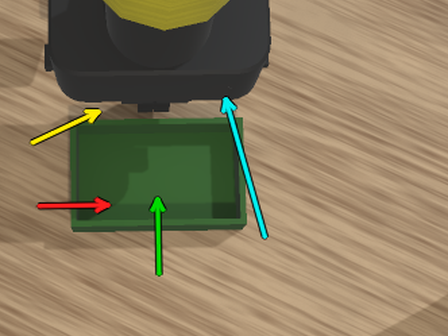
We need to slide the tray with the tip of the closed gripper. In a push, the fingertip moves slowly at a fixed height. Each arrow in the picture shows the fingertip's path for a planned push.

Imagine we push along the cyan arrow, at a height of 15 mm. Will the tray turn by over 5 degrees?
Yes.
